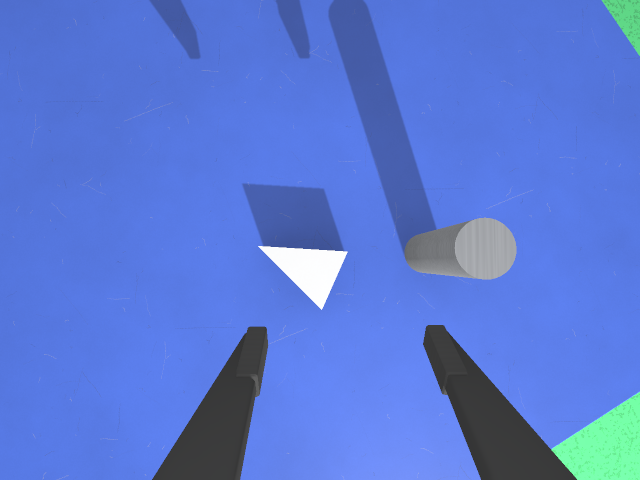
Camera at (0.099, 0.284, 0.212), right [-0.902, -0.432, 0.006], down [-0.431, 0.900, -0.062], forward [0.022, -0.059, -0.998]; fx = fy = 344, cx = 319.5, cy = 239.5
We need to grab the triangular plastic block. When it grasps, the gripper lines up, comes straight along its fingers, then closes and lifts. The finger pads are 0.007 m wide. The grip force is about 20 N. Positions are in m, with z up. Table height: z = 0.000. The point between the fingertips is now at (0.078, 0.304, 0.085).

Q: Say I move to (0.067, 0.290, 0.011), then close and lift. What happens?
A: A finger hits the triangular plastic block on the way in.
